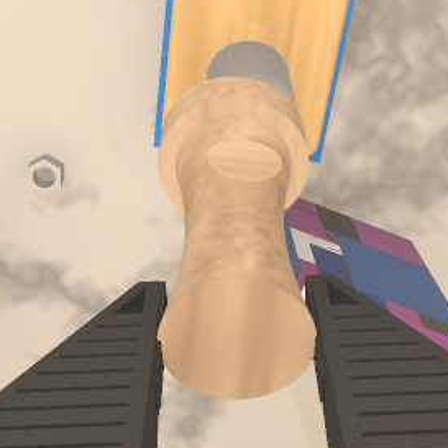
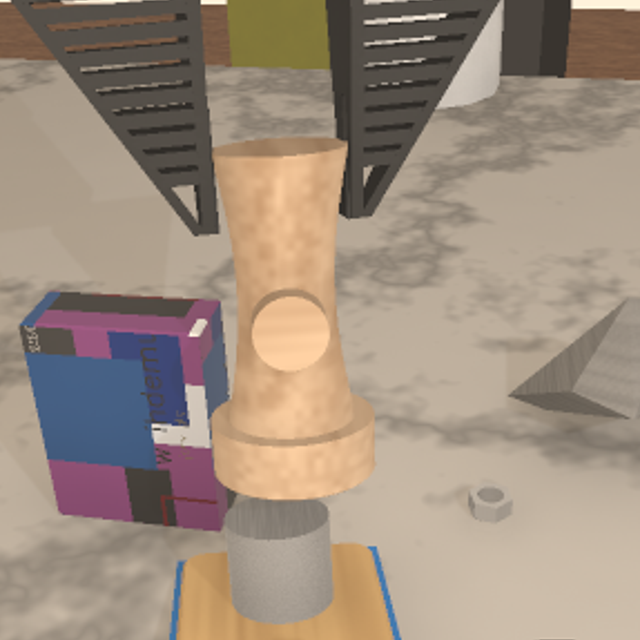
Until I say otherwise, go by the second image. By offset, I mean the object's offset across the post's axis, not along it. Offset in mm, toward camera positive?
-1.7 mm

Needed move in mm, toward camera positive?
1.7 mm

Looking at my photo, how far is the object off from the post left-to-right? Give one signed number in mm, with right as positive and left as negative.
+4.6 mm
